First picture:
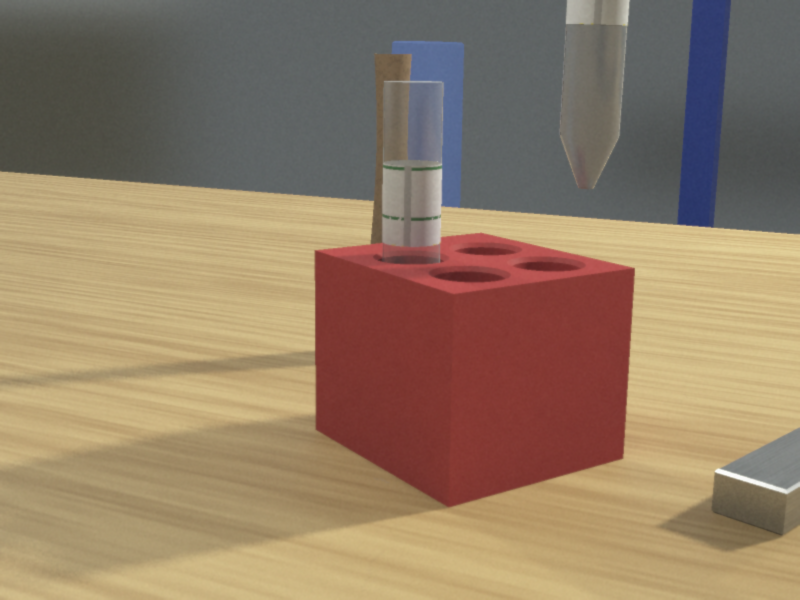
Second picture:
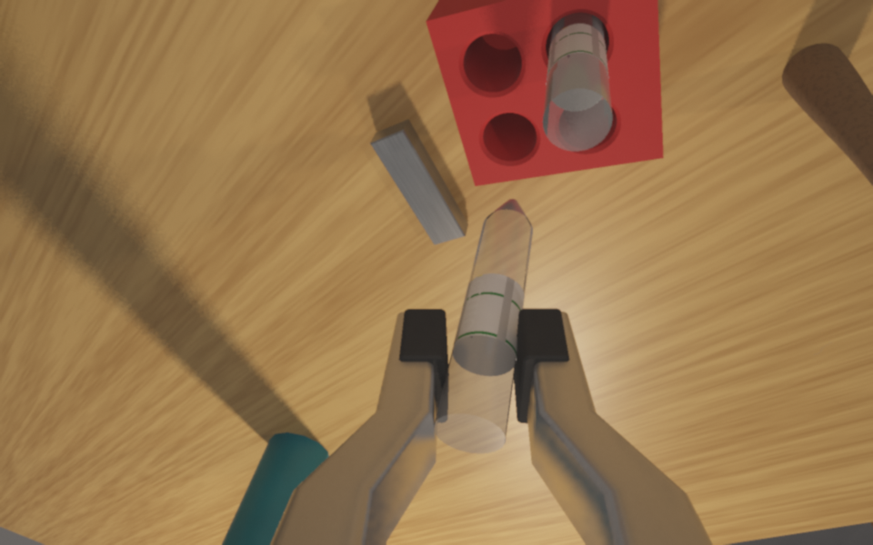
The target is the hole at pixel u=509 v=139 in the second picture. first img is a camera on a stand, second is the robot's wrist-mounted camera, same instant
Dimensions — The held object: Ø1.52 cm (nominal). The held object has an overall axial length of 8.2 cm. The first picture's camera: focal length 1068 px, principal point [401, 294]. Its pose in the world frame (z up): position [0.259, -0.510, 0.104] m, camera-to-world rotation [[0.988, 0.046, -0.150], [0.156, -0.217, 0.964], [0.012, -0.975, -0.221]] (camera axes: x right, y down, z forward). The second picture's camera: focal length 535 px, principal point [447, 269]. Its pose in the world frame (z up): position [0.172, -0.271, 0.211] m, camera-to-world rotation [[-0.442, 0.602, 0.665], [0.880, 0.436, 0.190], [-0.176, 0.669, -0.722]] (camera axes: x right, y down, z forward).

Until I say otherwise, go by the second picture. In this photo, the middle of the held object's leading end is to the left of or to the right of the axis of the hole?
right
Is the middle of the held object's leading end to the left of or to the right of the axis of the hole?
right
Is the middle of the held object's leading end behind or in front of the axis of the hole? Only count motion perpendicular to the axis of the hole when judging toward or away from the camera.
behind
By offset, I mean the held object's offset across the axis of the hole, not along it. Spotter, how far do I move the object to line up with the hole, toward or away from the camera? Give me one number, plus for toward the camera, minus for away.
+12 mm
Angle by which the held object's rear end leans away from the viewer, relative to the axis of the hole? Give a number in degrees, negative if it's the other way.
0.4
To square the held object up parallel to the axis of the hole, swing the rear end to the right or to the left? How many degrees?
right, 1.2°
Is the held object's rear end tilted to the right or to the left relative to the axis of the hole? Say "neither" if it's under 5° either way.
neither
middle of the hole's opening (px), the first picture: [546, 263]
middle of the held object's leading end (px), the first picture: [585, 188]
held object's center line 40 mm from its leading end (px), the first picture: [596, 29]
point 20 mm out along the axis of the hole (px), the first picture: [549, 186]
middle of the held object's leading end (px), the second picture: [512, 203]
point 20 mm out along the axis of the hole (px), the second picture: [503, 172]
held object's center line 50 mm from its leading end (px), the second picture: [490, 319]
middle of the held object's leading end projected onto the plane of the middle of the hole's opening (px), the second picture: [517, 172]
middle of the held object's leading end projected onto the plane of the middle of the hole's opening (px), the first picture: [582, 258]
